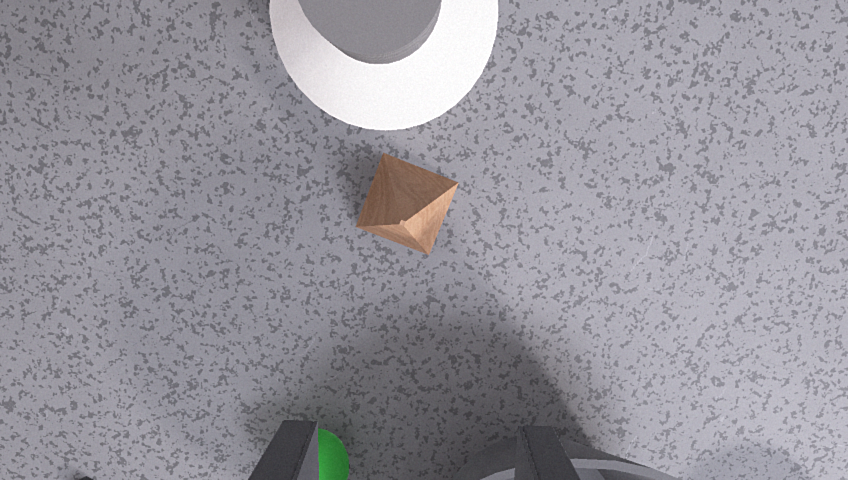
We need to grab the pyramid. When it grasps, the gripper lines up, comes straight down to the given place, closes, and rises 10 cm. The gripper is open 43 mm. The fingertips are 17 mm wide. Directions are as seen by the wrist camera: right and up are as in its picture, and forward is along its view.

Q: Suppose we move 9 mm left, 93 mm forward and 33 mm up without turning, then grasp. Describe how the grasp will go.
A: The fingers miss it, and close on air.
